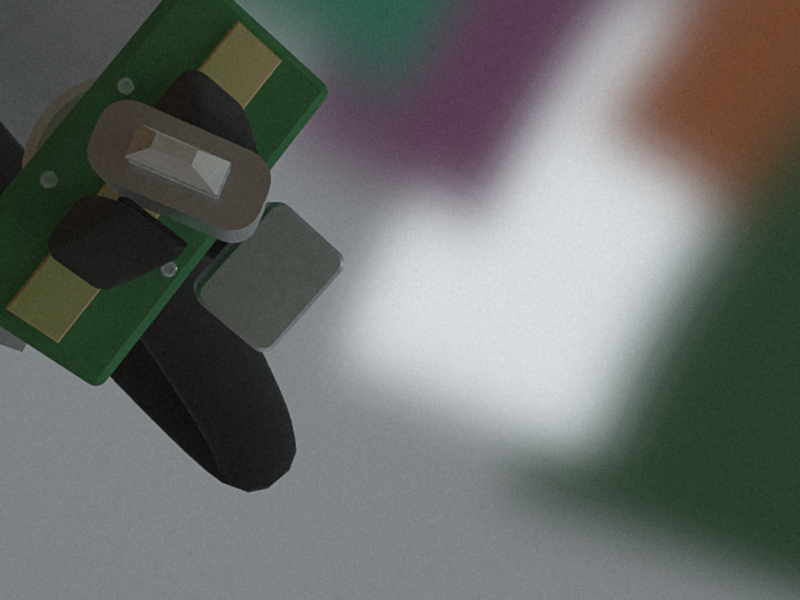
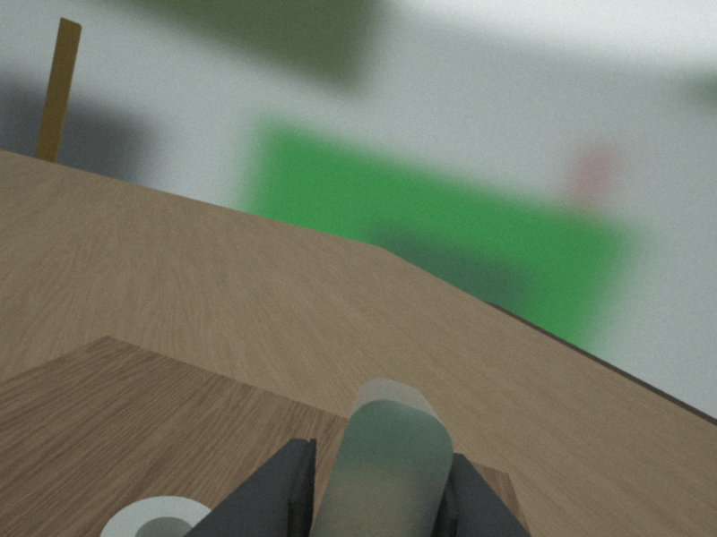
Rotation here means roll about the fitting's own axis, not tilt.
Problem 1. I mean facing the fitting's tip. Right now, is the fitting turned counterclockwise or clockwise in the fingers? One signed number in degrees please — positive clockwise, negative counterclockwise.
-14
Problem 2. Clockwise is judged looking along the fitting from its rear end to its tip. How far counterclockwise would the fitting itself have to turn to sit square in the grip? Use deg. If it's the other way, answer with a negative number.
14
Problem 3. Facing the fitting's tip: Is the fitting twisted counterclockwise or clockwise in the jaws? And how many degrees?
counterclockwise, 14 deg
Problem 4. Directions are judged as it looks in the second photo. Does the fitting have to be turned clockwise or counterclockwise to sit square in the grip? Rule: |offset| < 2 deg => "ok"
counterclockwise
